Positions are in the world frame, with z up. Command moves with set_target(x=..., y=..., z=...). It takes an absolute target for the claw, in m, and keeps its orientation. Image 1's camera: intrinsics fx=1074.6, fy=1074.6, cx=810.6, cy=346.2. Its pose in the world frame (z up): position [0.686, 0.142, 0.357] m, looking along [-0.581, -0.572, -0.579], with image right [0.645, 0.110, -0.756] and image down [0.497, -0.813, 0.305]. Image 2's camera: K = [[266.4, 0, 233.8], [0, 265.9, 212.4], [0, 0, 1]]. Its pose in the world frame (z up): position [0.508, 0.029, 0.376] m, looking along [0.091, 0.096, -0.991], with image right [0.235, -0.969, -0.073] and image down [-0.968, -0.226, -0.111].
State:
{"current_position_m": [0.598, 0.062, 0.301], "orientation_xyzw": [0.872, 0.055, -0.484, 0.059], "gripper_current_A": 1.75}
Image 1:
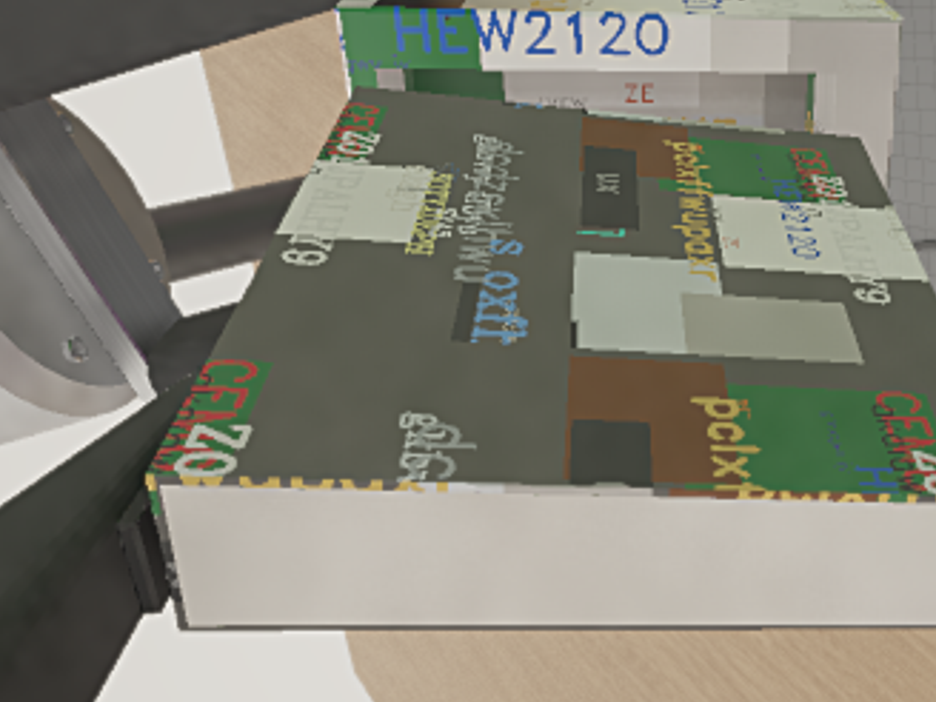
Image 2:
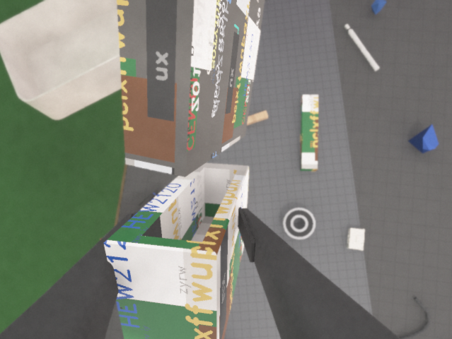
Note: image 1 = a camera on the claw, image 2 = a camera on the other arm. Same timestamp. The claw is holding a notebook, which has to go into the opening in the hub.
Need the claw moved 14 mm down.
set_target(x=0.598, y=0.062, z=0.287)
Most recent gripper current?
1.75 A
